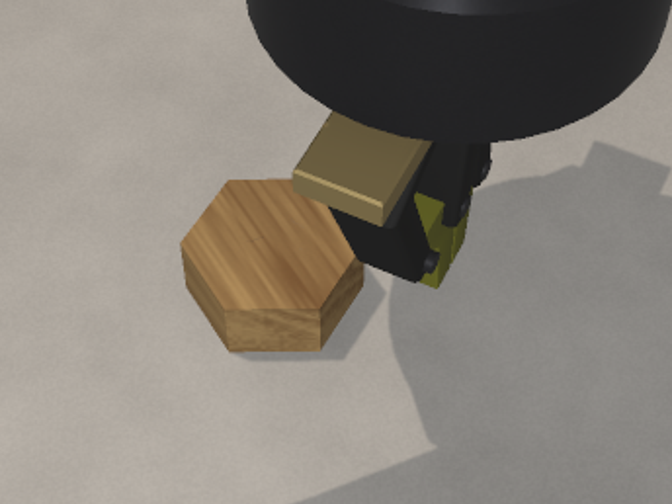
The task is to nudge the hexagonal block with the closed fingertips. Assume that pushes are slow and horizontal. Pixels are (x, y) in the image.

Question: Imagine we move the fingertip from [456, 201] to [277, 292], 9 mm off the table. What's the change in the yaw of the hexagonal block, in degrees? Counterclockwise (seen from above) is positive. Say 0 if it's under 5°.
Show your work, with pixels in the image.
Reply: In the image, it goes mostly left.
The center of mass is at [273, 264].
The push's line passes below the center of mass.
Pushing left, below the center of mass, turns it clockwise.
Answer: -57
